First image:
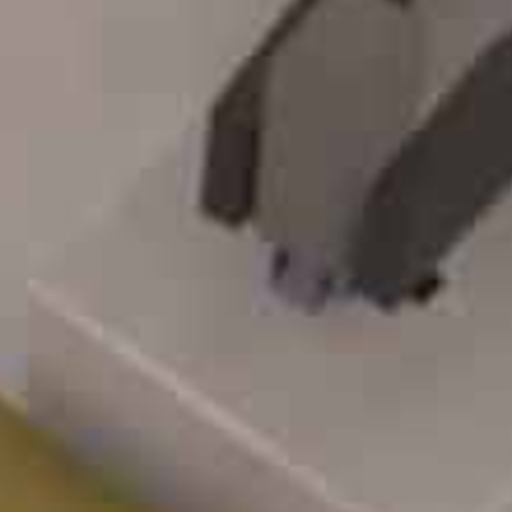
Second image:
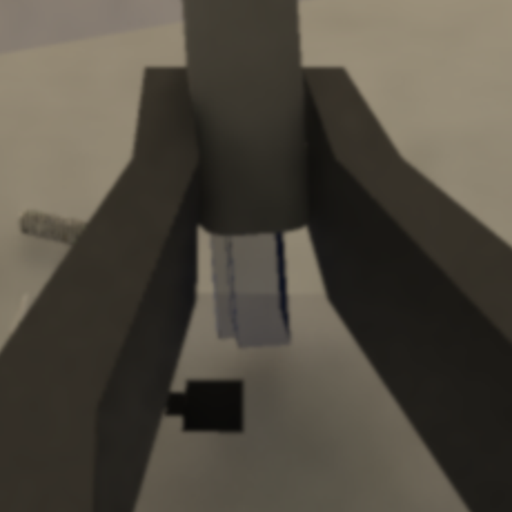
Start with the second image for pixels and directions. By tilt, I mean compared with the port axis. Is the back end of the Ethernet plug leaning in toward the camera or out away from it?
away

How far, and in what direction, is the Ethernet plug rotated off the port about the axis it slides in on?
5 degrees counterclockwise

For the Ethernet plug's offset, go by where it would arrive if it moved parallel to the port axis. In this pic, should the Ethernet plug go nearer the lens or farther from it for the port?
Nearer

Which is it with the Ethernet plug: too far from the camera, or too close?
Too far from the camera, 9.7 mm.

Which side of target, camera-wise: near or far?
Far.

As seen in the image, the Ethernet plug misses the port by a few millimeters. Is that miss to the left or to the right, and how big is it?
To the right, 6.0 mm

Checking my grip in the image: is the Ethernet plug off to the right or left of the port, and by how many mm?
Right, 6.0 mm

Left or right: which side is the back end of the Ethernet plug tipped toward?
Left

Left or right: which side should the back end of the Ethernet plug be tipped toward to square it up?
Right
